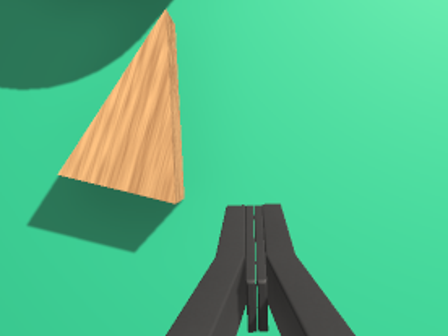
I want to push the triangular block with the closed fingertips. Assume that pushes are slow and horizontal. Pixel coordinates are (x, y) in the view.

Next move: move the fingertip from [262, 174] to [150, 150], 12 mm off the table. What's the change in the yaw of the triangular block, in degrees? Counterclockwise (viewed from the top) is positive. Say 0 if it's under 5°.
-28
